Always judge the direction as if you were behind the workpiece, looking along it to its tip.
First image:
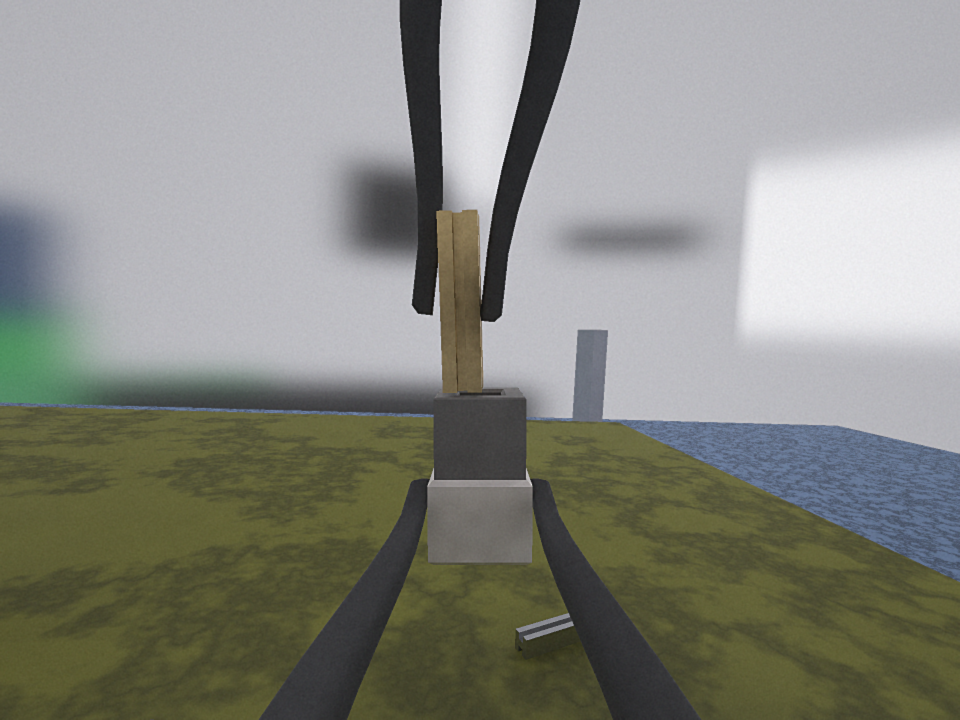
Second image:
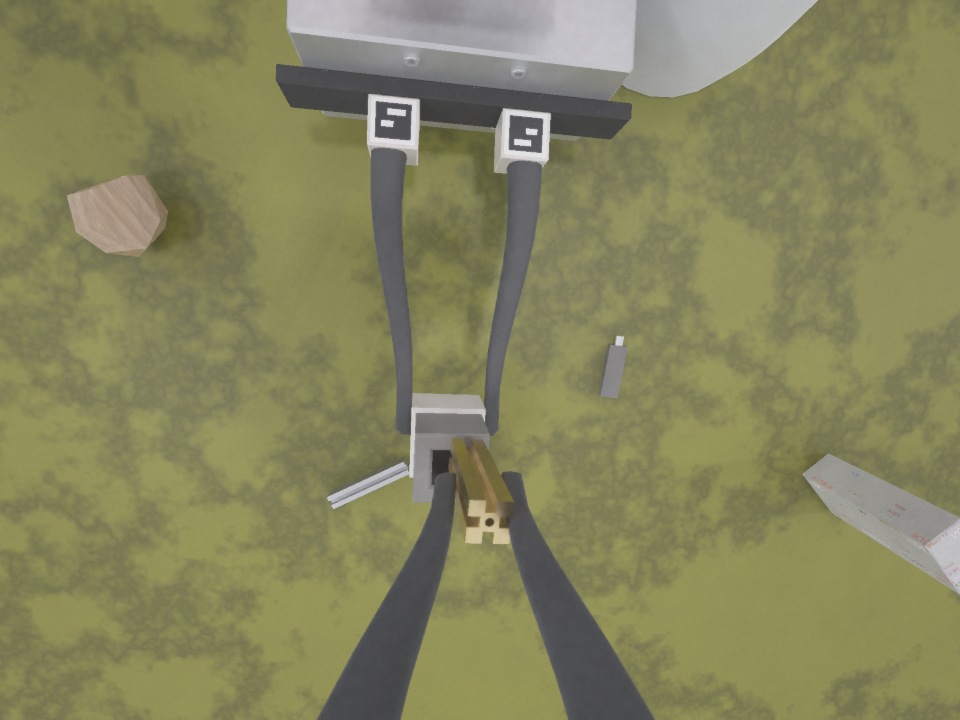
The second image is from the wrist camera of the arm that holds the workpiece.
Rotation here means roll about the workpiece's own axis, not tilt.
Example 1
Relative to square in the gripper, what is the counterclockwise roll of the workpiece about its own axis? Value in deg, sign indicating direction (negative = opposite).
-7
